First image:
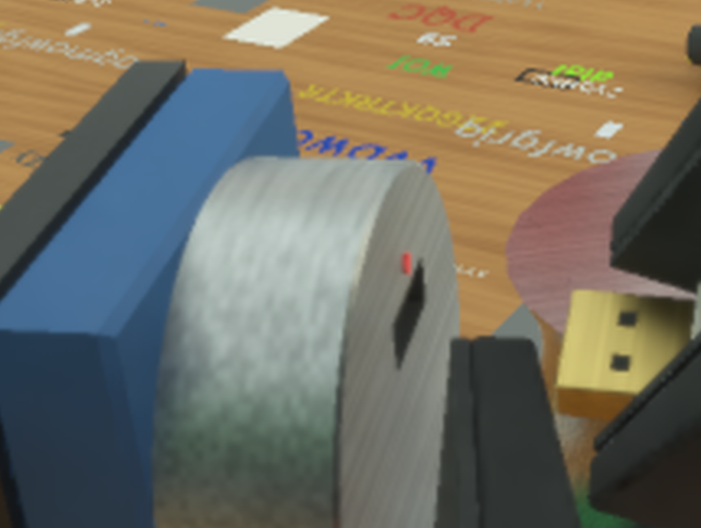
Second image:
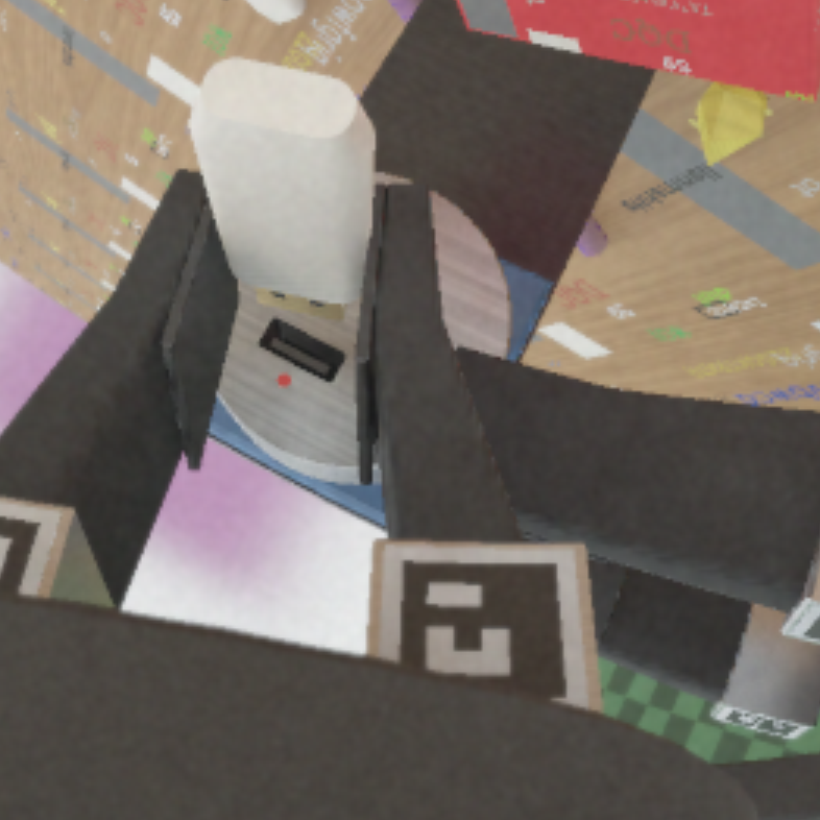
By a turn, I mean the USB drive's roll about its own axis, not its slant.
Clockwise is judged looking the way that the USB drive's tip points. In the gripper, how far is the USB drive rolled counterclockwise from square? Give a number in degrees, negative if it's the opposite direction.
-8
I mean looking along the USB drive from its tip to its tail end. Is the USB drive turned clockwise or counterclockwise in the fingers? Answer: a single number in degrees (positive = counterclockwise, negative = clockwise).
8
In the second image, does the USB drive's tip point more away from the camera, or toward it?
Away
